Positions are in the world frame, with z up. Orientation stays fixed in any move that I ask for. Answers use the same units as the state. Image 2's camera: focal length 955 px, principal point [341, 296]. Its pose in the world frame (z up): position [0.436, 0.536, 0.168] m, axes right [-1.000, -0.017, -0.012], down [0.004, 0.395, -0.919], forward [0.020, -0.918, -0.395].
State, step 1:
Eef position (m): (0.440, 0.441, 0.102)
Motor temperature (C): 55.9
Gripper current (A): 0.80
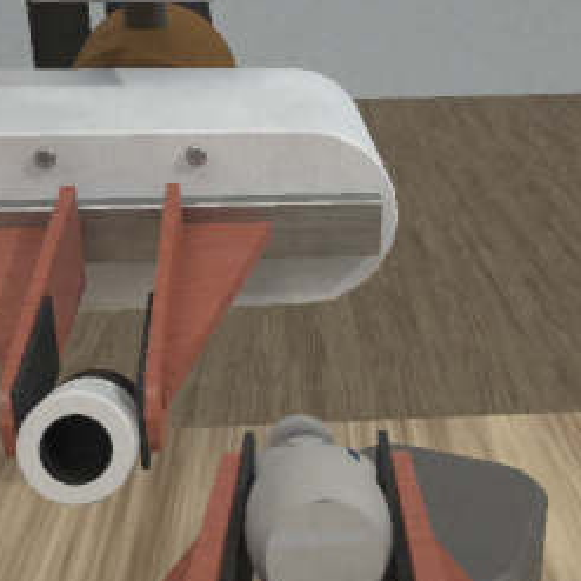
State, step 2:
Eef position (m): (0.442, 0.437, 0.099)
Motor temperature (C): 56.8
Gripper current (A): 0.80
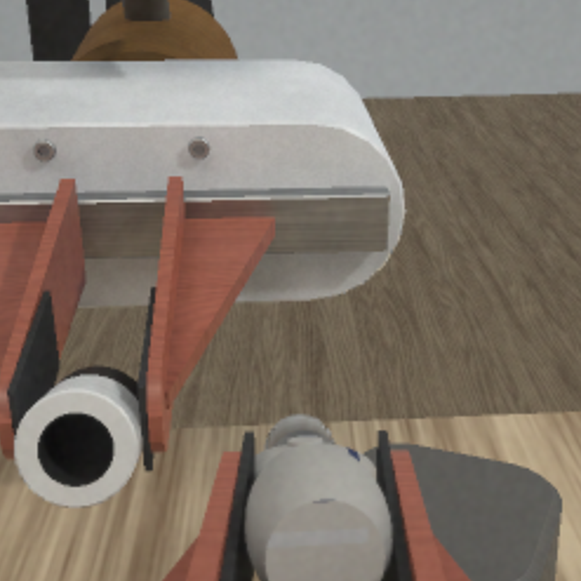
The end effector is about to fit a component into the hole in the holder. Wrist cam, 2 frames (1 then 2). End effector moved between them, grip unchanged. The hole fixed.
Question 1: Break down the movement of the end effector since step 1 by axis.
(0.002, -0.004, -0.003)

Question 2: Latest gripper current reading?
0.80 A

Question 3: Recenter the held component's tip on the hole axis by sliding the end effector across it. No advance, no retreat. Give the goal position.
(0.475, 0.441, 0.101)
